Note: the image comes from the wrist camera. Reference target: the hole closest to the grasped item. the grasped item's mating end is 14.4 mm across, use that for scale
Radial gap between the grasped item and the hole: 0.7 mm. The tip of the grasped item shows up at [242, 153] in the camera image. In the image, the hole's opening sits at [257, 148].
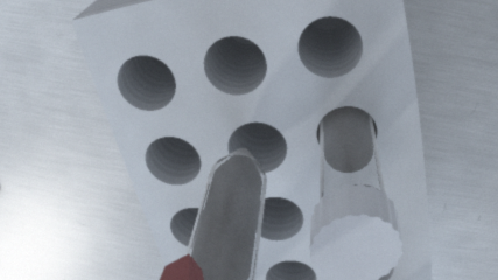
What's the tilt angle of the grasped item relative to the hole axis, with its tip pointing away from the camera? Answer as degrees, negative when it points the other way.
+1
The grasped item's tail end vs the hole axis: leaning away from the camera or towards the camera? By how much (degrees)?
1 degree towards
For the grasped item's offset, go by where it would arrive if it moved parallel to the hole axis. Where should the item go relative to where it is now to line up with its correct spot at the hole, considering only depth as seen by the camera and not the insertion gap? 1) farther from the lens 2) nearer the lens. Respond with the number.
2
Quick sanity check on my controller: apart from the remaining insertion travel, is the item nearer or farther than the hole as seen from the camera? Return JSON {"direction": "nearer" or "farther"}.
{"direction": "farther"}
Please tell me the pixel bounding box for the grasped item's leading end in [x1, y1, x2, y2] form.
[236, 147, 249, 159]
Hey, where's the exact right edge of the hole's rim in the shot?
[286, 154]
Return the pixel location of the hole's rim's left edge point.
[228, 142]
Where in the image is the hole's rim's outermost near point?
[262, 122]
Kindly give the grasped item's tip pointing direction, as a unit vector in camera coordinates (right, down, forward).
[0.19, -0.40, 0.90]
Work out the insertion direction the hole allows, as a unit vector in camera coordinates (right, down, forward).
[0.20, -0.43, 0.88]
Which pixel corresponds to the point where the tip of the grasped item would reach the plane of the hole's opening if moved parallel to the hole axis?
[243, 151]
